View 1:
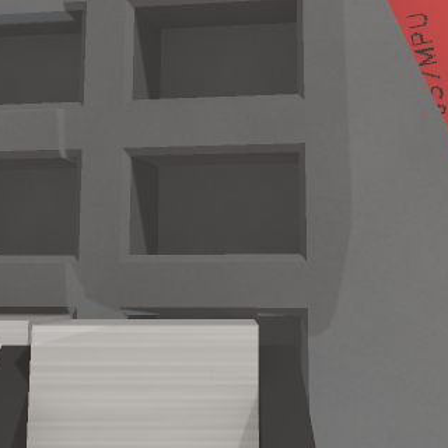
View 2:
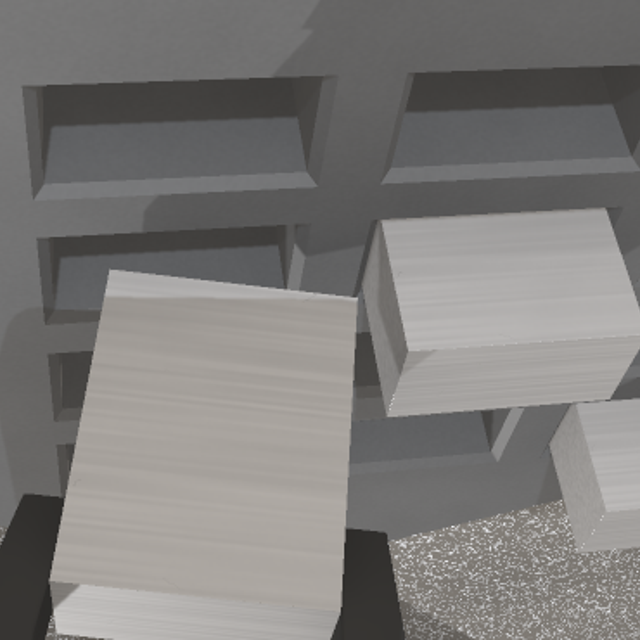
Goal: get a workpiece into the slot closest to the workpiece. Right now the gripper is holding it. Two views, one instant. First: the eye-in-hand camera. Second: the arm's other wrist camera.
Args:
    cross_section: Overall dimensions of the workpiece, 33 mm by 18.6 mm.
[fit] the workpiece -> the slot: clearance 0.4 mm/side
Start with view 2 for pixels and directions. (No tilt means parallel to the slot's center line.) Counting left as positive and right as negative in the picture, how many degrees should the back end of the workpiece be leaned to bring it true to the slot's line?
-12°
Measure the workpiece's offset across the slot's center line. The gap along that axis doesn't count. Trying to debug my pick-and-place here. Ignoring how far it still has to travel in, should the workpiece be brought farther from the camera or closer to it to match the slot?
Closer
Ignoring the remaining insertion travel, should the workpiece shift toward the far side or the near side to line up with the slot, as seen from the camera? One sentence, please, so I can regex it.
It should shift toward the near side.
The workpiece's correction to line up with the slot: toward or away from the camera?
Toward
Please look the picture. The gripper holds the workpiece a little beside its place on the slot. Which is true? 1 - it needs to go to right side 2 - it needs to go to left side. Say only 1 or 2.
2
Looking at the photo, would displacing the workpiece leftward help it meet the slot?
Yes
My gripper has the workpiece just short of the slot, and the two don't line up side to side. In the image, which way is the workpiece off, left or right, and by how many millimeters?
Right, 7.1 mm
